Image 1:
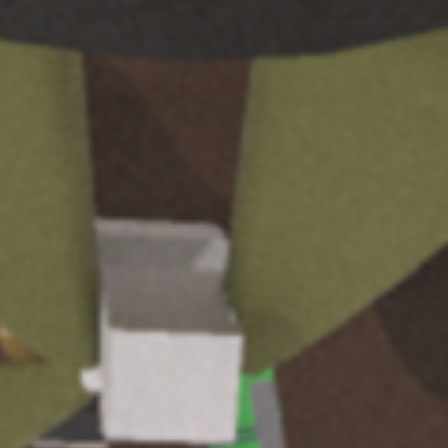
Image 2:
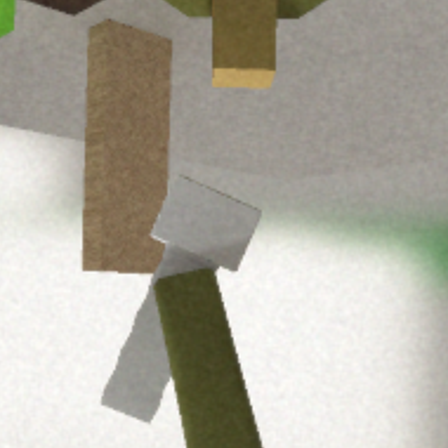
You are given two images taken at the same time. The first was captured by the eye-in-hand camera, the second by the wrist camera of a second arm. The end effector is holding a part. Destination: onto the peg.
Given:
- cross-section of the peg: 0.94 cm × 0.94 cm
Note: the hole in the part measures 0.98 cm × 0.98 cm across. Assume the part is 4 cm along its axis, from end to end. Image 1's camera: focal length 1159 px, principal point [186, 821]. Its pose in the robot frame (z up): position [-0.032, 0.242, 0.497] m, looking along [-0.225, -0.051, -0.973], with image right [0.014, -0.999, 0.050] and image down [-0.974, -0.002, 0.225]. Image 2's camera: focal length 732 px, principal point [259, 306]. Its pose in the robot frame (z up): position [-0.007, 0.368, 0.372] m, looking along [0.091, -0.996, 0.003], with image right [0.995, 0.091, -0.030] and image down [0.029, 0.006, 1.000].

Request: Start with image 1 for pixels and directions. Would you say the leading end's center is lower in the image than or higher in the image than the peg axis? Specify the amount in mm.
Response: 3 mm lower
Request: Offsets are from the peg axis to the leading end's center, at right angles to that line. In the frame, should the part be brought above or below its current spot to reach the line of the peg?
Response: Above
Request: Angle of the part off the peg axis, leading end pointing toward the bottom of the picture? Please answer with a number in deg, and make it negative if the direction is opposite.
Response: -23
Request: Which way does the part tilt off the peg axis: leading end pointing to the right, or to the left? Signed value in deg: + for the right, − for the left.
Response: -2
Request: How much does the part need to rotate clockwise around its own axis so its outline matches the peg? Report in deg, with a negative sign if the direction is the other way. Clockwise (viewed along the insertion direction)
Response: -1
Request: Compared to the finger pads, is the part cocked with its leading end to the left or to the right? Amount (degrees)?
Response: 4 degrees left
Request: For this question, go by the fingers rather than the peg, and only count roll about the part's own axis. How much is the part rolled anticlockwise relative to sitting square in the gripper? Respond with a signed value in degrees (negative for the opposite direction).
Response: -1
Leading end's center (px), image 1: [150, 297]
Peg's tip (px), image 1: [33, 298]
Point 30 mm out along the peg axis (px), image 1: [10, 228]
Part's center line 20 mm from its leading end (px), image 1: [160, 336]
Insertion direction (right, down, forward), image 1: [-0.05, -0.20, 0.98]
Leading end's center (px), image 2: [218, 196]
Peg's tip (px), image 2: [242, 78]
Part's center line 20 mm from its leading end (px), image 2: [173, 301]
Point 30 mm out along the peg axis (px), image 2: [241, 271]
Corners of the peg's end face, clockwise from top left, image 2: [213, 68], [276, 70], [269, 88], [211, 86]
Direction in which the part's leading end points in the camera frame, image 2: [0.40, -0.92, 0.00]
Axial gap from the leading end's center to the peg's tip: 16 mm
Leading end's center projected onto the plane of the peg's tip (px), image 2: [218, 103]
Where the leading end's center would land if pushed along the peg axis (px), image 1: [147, 327]
